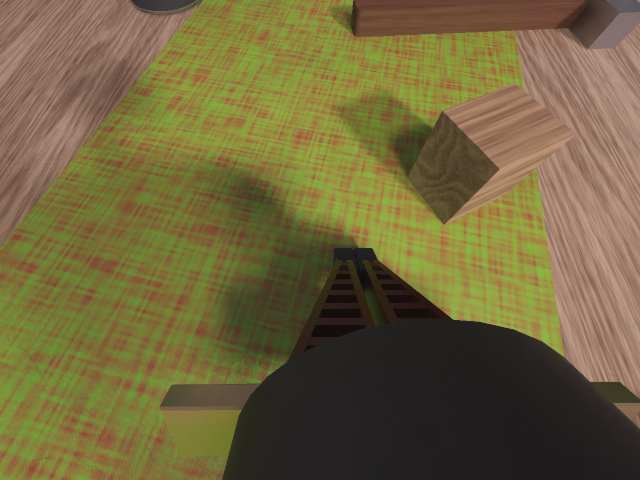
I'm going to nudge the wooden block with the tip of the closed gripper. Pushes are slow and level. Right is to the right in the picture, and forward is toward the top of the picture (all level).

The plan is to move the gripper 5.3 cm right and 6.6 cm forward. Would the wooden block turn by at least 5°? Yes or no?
Yes

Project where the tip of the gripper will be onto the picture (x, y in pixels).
[429, 161]

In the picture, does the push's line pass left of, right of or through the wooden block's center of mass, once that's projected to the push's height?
Left of it

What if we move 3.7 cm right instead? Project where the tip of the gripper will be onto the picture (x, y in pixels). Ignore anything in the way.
[422, 258]

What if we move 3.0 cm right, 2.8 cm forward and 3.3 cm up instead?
[424, 175]

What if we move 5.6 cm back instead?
[359, 377]
